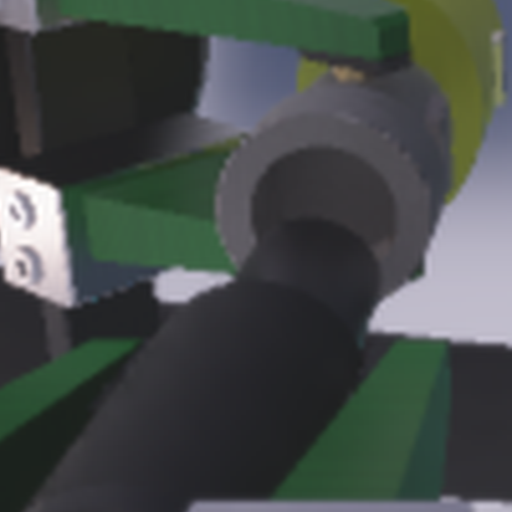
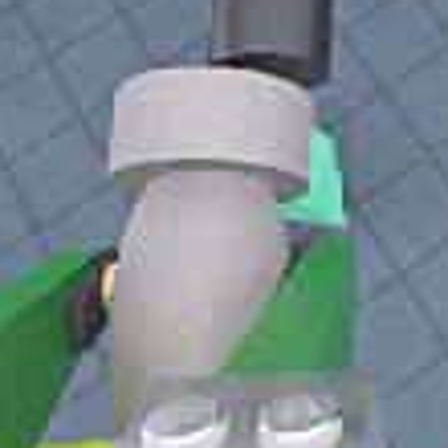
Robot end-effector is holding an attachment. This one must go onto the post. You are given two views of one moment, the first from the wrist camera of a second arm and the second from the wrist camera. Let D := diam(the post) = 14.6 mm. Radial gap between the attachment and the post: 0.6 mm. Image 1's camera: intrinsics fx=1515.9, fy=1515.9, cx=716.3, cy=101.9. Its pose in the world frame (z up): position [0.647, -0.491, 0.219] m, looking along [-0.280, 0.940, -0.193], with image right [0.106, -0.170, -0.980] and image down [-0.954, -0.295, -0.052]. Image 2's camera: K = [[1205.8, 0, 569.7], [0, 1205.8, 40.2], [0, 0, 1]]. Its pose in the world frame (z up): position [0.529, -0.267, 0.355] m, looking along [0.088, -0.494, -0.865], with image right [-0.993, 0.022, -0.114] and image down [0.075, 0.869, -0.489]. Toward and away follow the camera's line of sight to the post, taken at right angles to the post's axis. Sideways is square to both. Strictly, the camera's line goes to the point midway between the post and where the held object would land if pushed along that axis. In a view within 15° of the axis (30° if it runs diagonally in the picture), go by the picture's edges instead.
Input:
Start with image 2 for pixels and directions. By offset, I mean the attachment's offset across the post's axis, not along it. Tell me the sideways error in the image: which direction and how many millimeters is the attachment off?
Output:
Left, 6.0 mm
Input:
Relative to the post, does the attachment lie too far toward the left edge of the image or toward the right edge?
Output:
It lies too far toward the left edge.
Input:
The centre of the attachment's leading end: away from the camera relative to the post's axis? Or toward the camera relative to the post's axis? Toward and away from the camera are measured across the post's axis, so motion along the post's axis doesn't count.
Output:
away
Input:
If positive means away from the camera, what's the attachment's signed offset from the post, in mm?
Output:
+2.7 mm
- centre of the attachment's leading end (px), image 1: [324, 215]
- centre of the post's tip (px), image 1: [313, 281]
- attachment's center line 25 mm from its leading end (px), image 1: [367, 143]
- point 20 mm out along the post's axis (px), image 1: [351, 214]
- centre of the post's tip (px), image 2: [269, 74]
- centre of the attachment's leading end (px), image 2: [216, 99]
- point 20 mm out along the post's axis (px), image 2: [260, 236]
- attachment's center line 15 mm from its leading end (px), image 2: [208, 219]
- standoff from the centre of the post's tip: 2.6 mm
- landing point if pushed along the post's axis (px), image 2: [218, 79]
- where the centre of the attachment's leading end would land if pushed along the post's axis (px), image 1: [318, 224]
